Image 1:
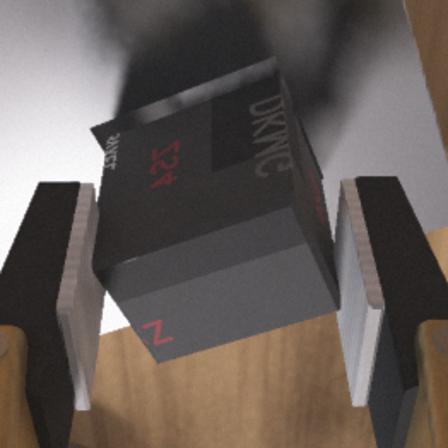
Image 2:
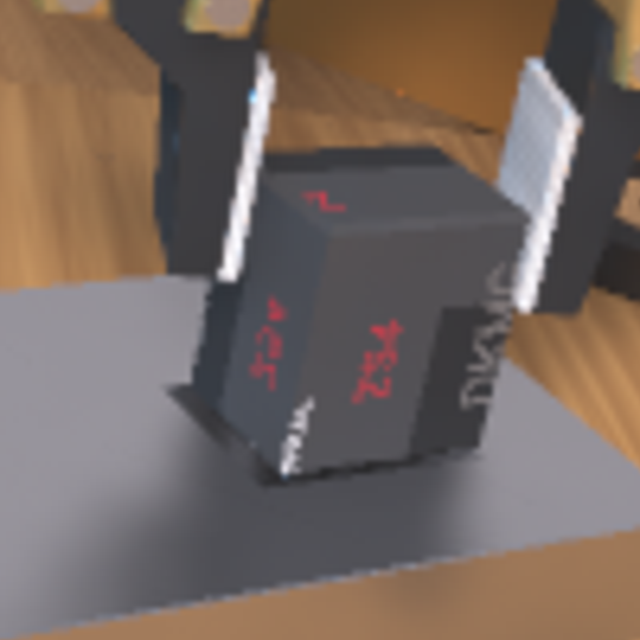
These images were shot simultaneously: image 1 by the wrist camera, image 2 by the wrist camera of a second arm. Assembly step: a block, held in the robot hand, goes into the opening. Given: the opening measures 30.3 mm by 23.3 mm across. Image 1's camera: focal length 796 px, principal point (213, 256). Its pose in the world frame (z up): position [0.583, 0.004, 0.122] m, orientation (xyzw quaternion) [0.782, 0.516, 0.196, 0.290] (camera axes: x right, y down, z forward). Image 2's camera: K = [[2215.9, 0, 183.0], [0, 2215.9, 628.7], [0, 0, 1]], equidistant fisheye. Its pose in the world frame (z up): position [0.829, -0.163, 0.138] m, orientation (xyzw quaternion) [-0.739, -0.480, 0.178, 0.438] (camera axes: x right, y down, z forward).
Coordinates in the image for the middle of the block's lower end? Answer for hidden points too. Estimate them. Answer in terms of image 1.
(217, 156)
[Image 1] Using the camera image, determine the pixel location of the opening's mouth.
(209, 154)
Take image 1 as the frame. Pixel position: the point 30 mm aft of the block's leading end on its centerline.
(219, 287)
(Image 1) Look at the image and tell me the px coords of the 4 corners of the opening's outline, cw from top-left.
(88, 128), (274, 56), (324, 178), (154, 236)
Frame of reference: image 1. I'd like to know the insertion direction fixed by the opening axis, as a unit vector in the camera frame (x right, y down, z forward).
[-0.01, -0.66, 0.76]
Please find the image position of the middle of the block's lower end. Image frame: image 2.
(333, 422)
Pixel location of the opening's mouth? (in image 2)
(322, 421)
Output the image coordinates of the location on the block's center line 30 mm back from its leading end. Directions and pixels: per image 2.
(384, 188)
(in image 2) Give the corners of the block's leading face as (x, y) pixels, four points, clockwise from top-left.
(199, 395), (380, 374), (466, 450), (281, 476)
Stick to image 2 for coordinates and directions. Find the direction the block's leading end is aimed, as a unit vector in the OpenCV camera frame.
[-0.16, 0.82, 0.55]
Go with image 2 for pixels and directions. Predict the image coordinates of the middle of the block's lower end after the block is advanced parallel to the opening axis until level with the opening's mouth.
(333, 423)
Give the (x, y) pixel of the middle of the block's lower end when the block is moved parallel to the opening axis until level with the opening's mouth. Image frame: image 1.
(217, 155)
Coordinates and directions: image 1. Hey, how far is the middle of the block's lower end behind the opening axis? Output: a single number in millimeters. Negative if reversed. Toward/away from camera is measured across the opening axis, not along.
0
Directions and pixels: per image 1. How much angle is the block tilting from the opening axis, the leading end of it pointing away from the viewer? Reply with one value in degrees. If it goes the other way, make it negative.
0.1
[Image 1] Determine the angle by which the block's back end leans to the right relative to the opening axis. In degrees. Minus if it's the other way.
0.0
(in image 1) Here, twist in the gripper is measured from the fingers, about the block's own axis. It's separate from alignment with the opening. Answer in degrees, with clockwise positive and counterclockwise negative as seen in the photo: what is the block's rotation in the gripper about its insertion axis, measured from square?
-22.3°
